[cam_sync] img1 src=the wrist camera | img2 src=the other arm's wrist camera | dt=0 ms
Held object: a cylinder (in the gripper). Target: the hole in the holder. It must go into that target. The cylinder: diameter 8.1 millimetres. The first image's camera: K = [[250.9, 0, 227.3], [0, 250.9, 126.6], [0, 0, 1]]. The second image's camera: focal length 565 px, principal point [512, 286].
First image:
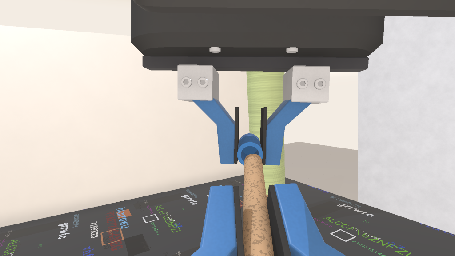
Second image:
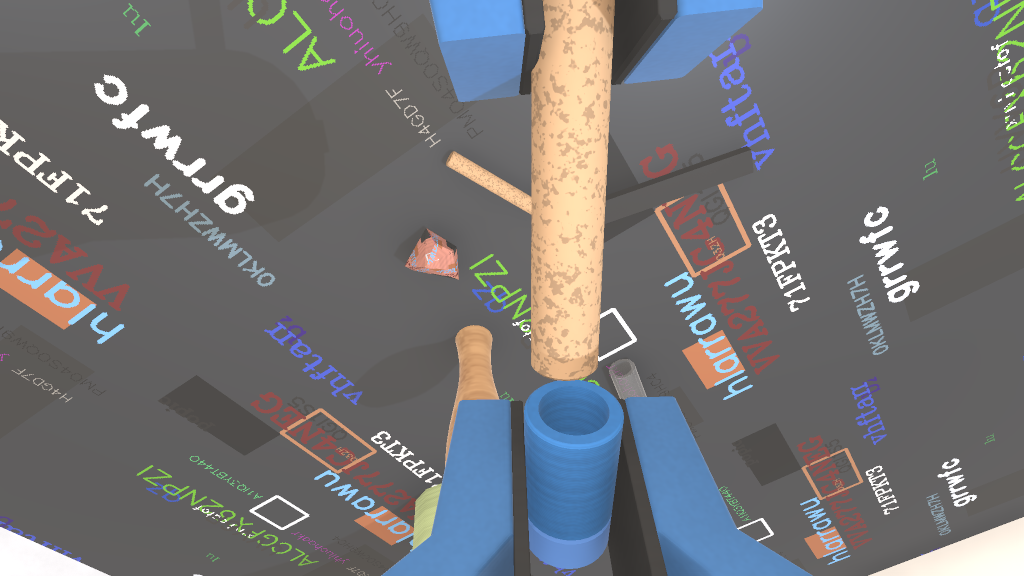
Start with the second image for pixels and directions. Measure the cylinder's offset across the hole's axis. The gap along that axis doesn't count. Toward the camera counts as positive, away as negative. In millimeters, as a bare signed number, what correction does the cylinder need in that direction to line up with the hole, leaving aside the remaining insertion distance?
1
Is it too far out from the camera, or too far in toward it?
Too far out from the camera, 1 mm.
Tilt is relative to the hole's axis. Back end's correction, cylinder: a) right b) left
a
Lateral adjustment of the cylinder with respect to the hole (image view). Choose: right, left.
Right
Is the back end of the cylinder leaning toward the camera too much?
No
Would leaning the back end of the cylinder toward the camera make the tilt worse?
No
